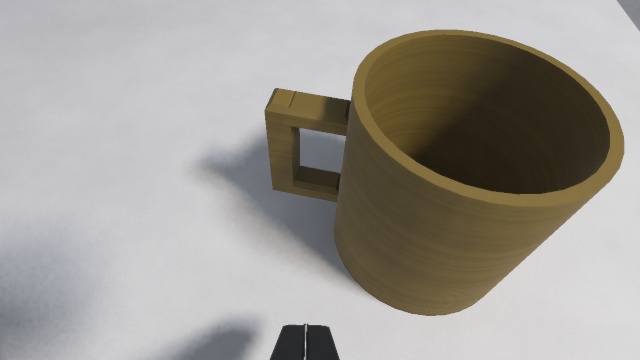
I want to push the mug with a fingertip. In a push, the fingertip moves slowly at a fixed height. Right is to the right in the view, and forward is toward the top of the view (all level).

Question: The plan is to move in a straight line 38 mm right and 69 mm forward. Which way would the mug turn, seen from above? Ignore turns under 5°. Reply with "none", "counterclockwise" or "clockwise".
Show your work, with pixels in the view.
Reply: The push goes from (305, 330) to (402, 156).
In the view, it goes mostly up.
The center of mass is at (421, 187). Projected to the push's height, it's at (422, 183).
The push's line passes left of the center of mass.
Pushing up, left of the center of mass, turns it clockwise.
Answer: clockwise

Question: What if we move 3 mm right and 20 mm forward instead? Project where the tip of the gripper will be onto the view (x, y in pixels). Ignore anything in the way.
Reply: (317, 267)

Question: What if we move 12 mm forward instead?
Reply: (306, 290)

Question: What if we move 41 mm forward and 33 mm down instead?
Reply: (307, 253)

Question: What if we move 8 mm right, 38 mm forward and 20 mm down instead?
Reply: (326, 245)

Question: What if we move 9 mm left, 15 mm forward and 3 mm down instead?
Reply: (279, 285)
